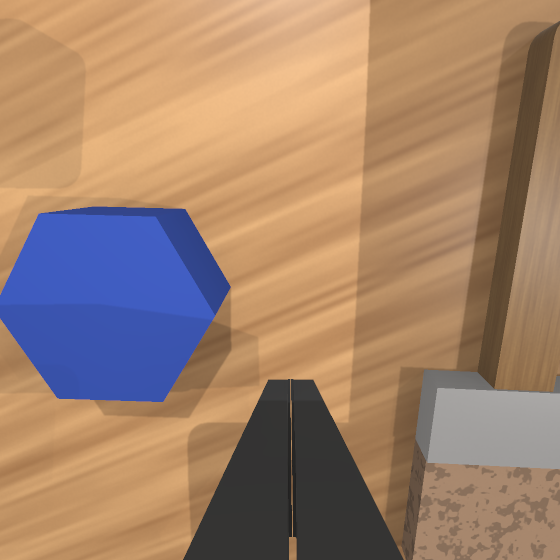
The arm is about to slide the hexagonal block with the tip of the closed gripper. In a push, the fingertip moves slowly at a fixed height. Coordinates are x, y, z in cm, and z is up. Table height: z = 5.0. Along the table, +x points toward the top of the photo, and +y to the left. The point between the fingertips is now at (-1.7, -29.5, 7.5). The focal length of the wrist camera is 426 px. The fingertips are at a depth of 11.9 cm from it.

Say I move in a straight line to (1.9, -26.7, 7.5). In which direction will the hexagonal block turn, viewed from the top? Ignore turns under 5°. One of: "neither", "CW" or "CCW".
CCW
